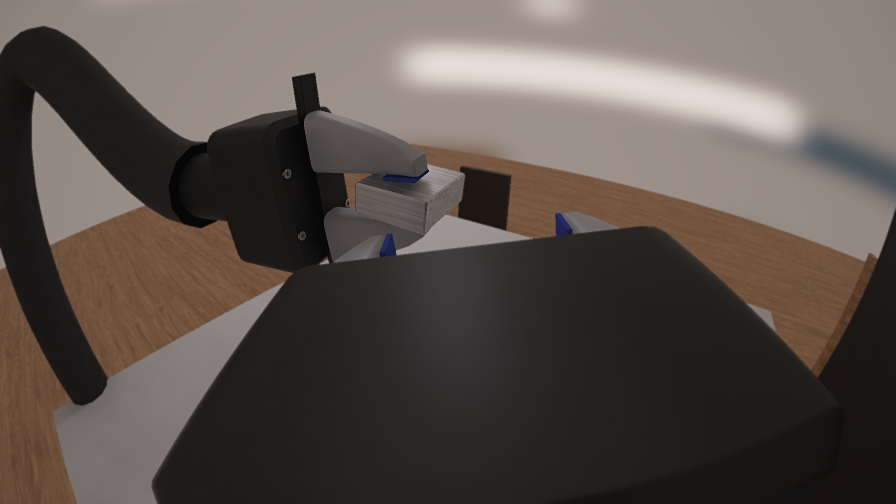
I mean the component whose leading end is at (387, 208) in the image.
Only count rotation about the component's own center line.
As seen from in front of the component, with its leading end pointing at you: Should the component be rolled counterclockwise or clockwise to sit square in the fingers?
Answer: counterclockwise
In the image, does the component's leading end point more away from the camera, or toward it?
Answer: toward
